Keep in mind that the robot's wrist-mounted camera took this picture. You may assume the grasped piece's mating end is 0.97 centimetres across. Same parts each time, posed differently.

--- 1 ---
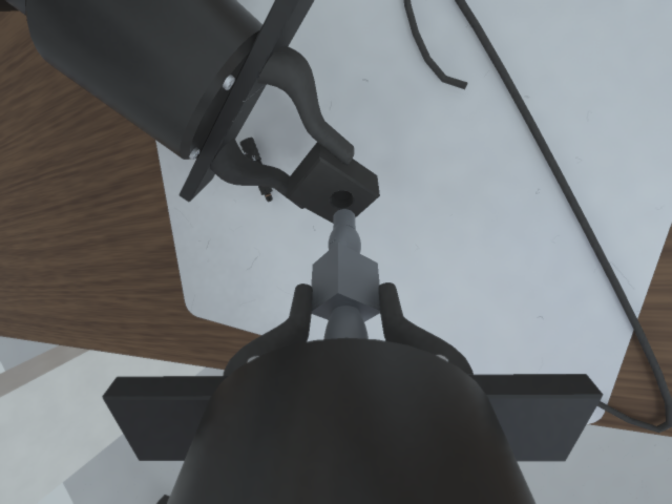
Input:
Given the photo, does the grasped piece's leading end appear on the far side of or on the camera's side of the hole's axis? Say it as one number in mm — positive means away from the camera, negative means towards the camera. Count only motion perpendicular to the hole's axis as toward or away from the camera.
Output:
3.7
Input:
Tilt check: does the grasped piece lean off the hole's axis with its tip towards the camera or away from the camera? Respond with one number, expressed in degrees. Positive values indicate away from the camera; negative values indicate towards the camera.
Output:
0
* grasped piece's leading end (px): (344, 216)
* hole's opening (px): (342, 200)
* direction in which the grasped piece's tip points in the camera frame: [0.01, -0.76, 0.65]

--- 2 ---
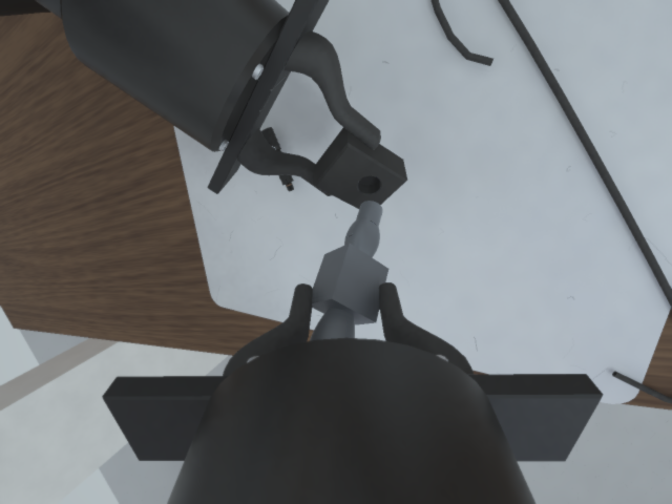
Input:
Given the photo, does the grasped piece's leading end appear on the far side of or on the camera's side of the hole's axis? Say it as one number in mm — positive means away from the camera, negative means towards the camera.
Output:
0.1
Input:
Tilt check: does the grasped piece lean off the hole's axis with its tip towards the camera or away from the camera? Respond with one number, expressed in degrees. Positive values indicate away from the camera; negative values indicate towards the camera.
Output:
-7
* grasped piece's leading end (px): (371, 207)
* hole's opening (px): (369, 186)
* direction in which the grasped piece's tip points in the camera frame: [0.28, -0.84, 0.47]

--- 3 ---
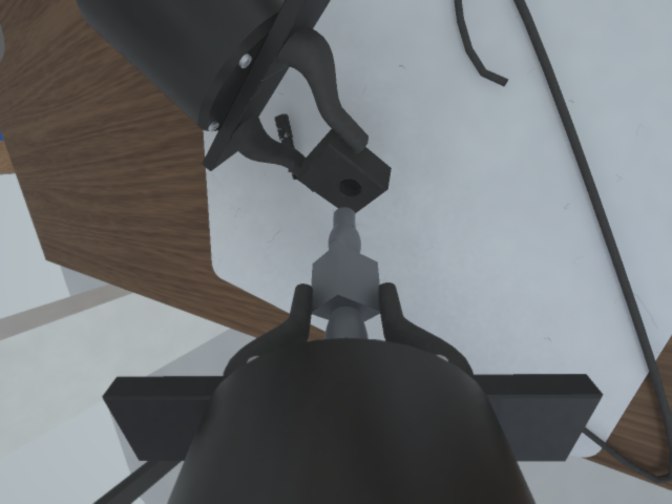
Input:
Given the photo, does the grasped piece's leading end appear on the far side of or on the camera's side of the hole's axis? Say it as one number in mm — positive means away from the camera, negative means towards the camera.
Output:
4.7
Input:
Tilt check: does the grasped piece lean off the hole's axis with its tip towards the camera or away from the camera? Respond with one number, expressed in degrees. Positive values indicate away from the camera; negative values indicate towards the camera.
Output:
3
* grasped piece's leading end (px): (344, 214)
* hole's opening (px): (349, 188)
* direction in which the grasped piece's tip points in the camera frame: [0.00, -0.78, 0.62]

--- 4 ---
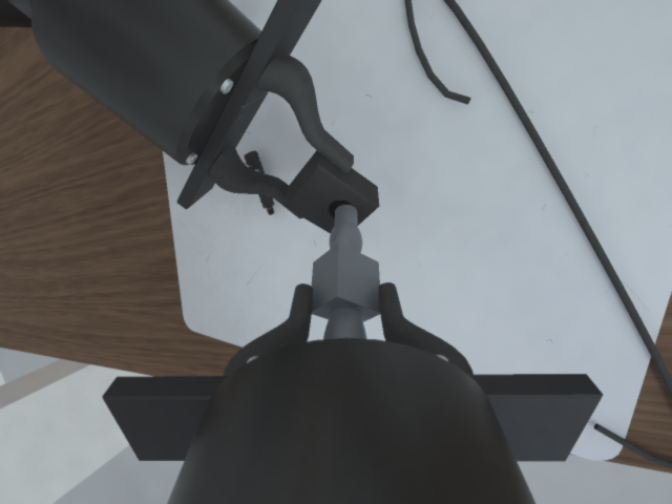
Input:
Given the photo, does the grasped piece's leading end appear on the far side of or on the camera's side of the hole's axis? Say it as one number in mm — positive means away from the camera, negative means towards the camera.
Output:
0.3
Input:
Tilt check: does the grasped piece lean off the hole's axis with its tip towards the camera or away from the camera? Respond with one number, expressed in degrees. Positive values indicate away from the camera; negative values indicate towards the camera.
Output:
-8
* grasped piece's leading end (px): (346, 212)
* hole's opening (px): (340, 210)
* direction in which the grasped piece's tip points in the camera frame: [0.02, -0.81, 0.59]
